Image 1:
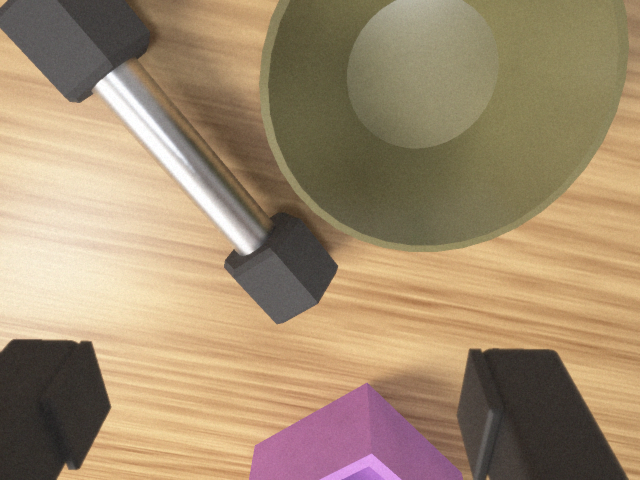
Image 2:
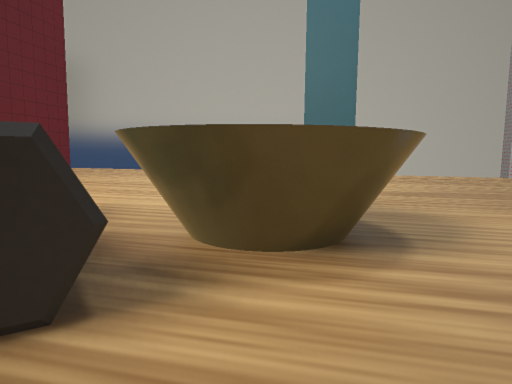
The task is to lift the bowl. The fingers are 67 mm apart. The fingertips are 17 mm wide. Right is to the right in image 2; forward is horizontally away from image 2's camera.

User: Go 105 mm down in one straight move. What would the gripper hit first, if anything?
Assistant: Nothing
